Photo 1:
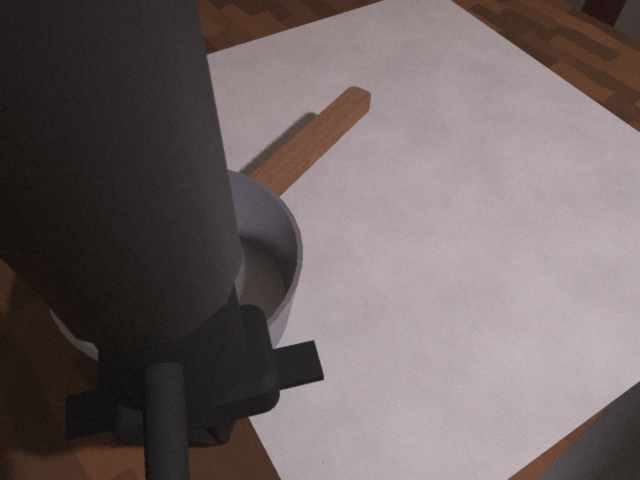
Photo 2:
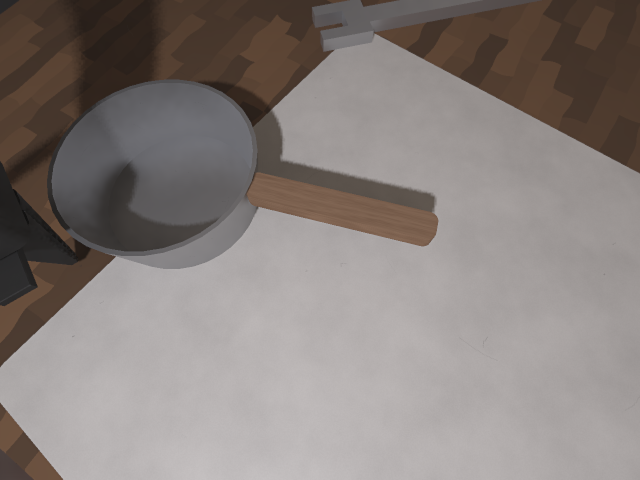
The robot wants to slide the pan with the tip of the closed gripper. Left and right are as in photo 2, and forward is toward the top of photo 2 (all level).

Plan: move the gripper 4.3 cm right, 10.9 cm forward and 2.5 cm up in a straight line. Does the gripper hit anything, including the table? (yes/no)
yes
